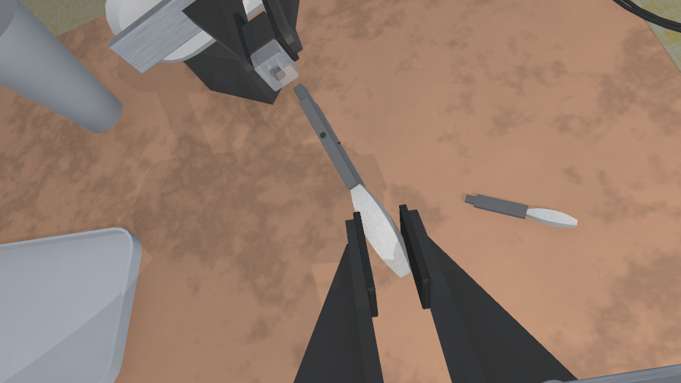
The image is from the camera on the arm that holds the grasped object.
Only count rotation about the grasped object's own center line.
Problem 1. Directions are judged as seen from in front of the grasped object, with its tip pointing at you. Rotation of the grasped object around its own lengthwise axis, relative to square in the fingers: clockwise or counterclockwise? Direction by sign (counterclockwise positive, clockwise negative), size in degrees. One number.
-22
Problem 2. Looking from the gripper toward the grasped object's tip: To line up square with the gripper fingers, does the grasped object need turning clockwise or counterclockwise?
Clockwise
